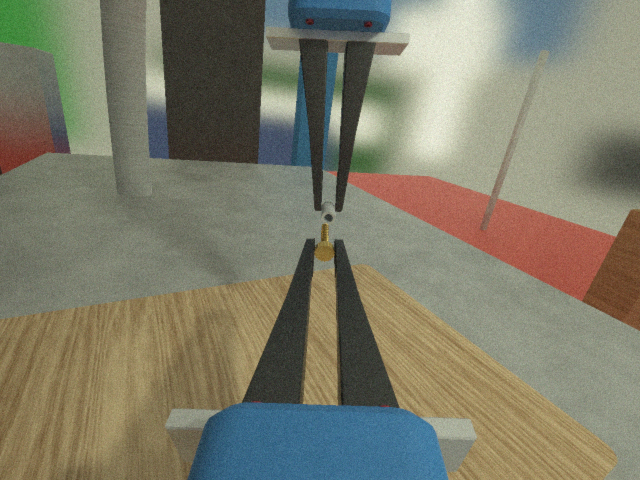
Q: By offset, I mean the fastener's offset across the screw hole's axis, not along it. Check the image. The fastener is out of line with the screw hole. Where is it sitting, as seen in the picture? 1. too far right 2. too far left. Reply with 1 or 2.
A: 2
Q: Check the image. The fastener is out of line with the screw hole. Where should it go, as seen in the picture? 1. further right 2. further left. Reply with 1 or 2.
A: 1
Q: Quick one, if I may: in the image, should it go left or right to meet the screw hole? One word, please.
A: right
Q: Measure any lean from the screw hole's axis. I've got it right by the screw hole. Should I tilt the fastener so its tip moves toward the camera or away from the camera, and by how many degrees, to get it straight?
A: Tip away from the camera, 8°
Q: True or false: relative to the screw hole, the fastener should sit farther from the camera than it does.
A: False
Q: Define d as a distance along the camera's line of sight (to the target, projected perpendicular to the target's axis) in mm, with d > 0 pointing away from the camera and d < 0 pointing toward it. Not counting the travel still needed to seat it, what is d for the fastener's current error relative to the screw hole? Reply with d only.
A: 1.9
